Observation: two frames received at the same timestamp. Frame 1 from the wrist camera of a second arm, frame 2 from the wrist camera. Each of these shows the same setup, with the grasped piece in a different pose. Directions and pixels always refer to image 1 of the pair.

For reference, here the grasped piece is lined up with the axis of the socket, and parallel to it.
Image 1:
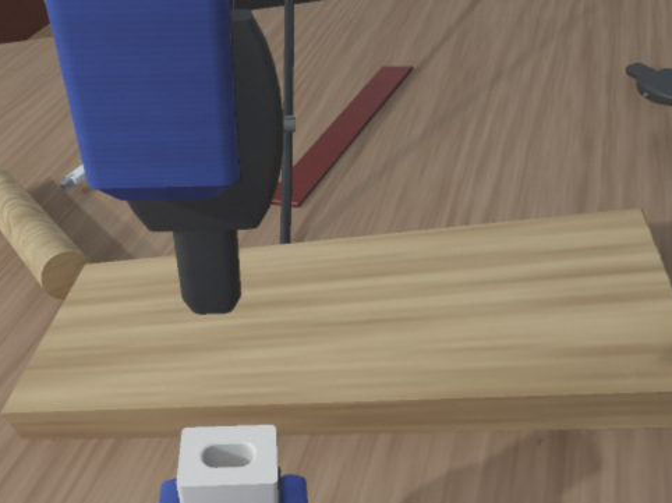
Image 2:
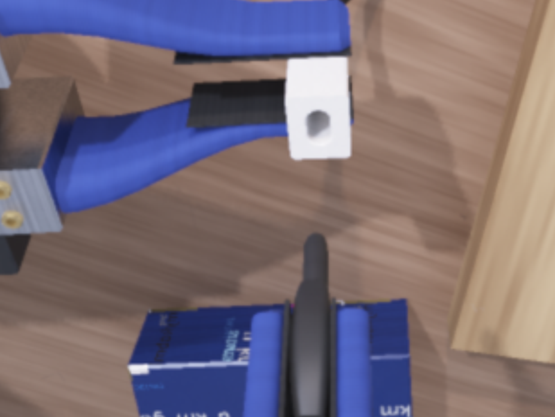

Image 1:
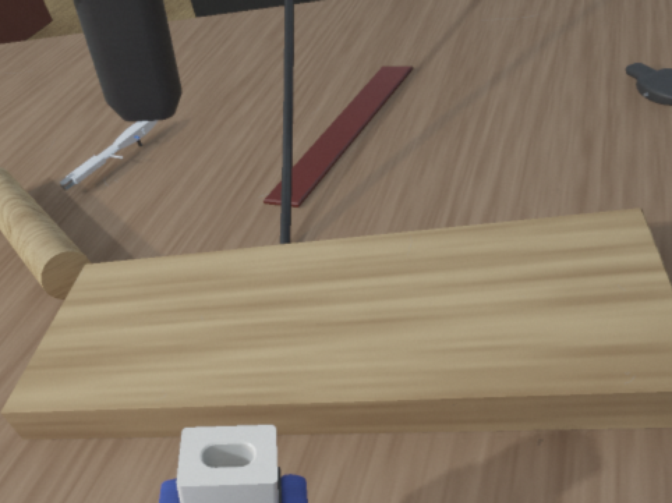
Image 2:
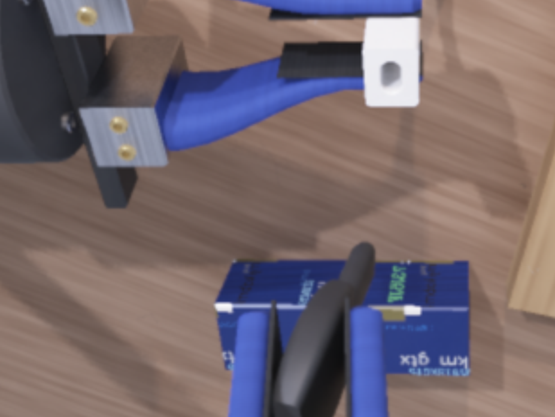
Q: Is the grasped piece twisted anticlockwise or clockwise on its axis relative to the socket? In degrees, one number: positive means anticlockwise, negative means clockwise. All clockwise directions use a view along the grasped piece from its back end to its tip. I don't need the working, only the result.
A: -2
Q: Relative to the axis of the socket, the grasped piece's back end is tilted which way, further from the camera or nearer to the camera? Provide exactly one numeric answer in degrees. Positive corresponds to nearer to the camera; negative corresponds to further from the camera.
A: 13
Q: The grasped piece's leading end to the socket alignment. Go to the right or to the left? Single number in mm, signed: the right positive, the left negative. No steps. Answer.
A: 4.1
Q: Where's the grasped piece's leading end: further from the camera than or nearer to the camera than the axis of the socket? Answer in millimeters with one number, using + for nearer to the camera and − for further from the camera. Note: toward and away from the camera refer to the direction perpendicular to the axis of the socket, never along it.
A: 0.8
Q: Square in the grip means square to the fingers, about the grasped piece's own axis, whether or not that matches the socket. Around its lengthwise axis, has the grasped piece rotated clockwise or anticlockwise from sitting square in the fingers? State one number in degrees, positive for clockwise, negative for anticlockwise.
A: 1
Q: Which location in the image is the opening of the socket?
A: (228, 454)
